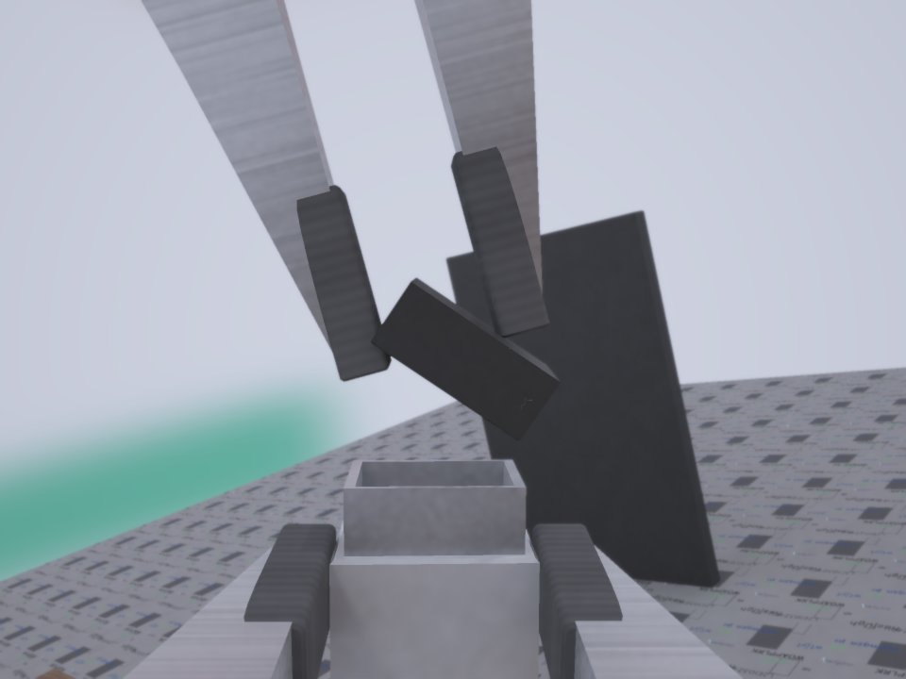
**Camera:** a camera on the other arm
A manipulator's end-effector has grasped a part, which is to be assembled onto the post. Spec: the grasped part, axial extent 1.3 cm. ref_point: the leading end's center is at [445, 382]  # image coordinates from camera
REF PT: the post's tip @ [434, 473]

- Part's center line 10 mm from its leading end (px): [475, 338]
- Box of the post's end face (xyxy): [343, 459, 525, 488]
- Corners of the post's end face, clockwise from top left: [353, 460], [512, 459], [525, 487], [343, 488]
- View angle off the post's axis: 76°
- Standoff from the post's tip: 0.0123 m
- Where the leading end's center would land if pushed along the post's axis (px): [445, 447]
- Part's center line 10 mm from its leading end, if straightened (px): [445, 329]
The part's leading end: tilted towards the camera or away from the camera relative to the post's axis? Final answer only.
Away
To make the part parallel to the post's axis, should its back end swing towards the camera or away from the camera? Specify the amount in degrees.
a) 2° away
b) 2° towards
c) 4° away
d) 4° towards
a
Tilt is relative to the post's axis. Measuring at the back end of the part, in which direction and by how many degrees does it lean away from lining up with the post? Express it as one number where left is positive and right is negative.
-34°
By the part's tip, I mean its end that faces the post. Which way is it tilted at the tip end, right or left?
left
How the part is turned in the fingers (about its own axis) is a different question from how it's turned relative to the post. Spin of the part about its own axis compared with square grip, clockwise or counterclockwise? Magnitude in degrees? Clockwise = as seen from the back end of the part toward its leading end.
Clockwise, 4°
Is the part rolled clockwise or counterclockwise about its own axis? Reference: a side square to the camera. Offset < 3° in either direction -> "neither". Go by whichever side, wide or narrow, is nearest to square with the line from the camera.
Counterclockwise
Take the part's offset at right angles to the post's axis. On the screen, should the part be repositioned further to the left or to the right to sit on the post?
It should be repositioned further to the left.
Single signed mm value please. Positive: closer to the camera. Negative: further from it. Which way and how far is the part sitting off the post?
-19.6
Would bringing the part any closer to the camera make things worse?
No
